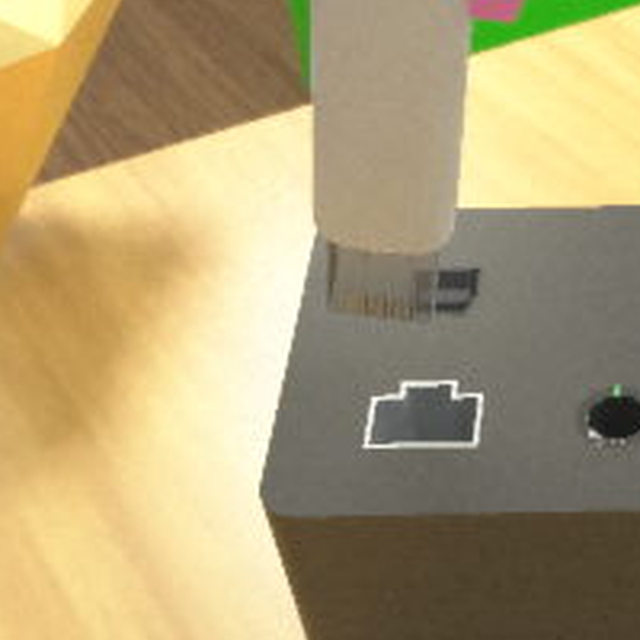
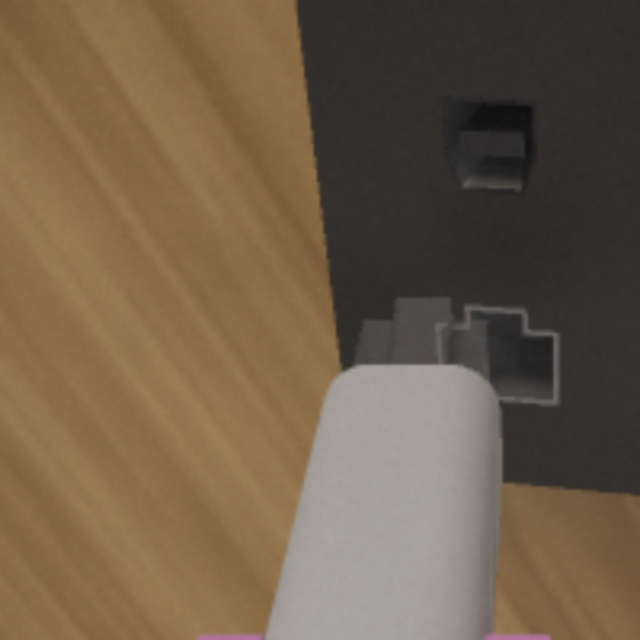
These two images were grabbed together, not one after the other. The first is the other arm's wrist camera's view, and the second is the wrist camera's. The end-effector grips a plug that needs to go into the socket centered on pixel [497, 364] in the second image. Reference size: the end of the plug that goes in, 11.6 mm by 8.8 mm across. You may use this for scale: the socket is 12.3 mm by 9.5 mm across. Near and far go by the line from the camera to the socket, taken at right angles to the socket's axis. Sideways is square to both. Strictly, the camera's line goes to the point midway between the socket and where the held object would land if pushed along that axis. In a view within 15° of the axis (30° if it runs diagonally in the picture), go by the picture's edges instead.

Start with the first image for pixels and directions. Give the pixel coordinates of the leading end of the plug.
[383, 297]
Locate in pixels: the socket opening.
[424, 420]
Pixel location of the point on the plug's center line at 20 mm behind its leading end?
[387, 173]
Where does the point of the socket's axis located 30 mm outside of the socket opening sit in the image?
[382, 227]
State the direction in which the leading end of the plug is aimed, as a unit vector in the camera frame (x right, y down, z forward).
[-0.17, 0.60, 0.78]
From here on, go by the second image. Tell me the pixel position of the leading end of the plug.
[428, 350]
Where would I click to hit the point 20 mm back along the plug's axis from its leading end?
[411, 467]
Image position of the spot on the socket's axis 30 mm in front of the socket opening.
[420, 508]
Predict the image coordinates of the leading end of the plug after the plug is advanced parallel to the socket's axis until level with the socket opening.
[462, 296]
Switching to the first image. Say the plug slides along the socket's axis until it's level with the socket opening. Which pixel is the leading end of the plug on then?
[401, 377]
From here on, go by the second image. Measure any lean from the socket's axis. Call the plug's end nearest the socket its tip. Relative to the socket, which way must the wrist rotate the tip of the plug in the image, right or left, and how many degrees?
Right, 12 degrees
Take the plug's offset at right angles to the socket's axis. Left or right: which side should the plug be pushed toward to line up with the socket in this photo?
right
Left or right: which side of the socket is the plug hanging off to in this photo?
left
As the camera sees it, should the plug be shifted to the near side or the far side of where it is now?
the far side
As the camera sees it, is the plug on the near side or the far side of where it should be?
the near side
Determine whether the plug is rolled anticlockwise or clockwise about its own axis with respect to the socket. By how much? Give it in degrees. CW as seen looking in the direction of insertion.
1 deg clockwise
